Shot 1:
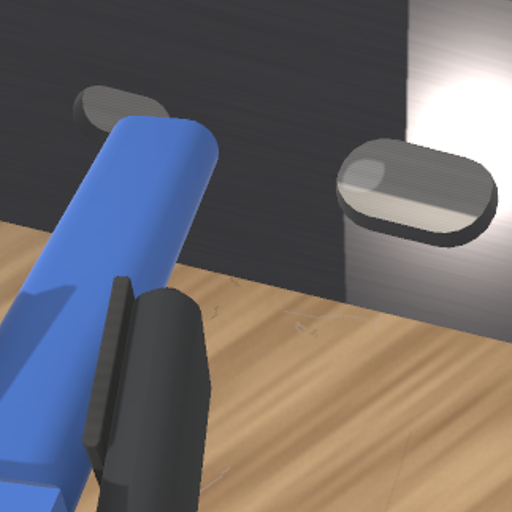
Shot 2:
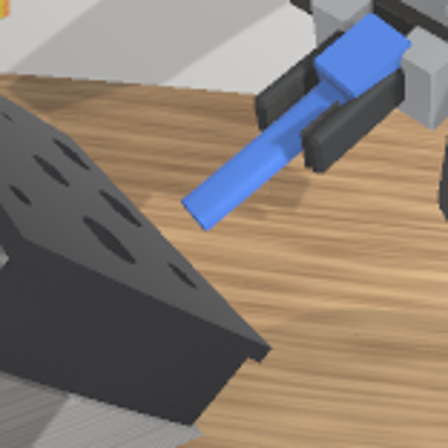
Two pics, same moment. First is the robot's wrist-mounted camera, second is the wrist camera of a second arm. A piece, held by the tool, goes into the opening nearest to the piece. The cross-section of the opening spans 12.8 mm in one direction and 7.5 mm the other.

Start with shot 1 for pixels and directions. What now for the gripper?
Swing the piece's tail end 7 degrees right and 14 degrees up in the image, pivoting on its leading end. Turn it 13 degrees clockwise, as seen from its tail end. Move the piece 8.2 mm left and 1.6 mm down in the image. Then push it straight in.
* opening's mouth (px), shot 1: (122,120)
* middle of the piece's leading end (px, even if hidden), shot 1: (166,143)
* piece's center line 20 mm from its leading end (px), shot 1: (114,248)
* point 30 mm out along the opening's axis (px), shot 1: (64,202)
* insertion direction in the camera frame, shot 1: [0.05, -0.54, 0.84]
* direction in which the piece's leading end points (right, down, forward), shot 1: [0.17, -0.72, 0.68]
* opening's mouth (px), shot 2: (182,275)
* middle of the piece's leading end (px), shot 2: (192,216)
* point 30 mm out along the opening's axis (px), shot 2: (245,192)
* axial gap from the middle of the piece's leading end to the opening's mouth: 15.0 mm
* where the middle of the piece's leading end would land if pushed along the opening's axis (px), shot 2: (161,257)
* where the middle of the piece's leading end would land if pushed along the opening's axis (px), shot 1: (184,108)
